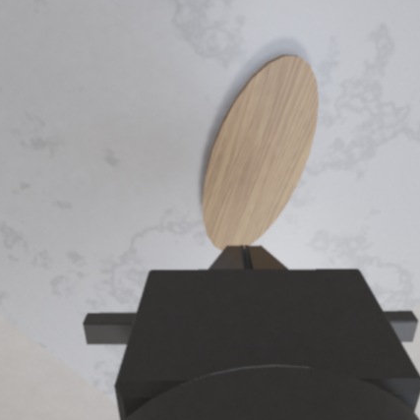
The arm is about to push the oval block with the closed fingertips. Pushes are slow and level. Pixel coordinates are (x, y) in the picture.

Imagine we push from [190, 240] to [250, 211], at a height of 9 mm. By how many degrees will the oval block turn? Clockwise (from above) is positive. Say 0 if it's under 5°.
-22
